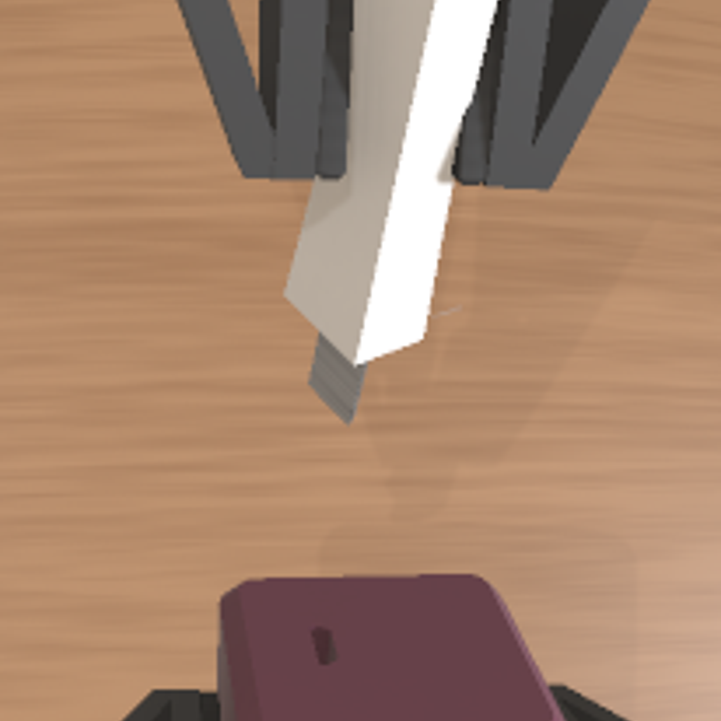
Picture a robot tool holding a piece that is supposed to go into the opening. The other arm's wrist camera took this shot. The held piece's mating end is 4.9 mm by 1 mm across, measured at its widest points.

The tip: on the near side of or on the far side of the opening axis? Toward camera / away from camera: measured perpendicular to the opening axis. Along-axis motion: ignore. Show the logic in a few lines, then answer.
Tip at [333, 403], opening at [324, 644]
Gap along the axis ≈ 20.4 mm
Pushed straight in, it lands at [314, 638]
Its miss has a component of 5.5 px to the far side
Scale that way ≈ 7.09 px/mm
Offset = 5.5 / 7.09 = 0.8 mm
So: Far side
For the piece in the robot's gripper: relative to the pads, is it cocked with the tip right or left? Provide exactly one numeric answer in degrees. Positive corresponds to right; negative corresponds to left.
-3
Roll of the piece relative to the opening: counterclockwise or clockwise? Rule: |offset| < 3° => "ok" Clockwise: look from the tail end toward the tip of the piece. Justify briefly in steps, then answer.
Across its tip, its midline runs from [313, 383] to [353, 424]
Matched to the opening, that would run from [328, 380] to [337, 426]
So it's rolled about 30° counterclockwise
So: Counterclockwise
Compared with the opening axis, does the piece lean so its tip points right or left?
Left
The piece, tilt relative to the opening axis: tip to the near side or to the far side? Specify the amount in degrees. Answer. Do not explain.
Far side, 20°
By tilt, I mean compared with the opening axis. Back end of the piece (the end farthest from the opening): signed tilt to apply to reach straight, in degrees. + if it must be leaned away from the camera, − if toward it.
20°
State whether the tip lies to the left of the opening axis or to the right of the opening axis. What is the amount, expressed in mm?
Left, 0.9 mm
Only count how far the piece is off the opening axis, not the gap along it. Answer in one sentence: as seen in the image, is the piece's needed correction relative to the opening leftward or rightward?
Its needed correction is rightward.
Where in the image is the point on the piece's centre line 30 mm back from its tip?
[417, 23]
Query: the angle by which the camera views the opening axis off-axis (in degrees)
55°
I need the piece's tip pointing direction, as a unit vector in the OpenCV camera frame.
[-0.07, 0.61, 0.79]
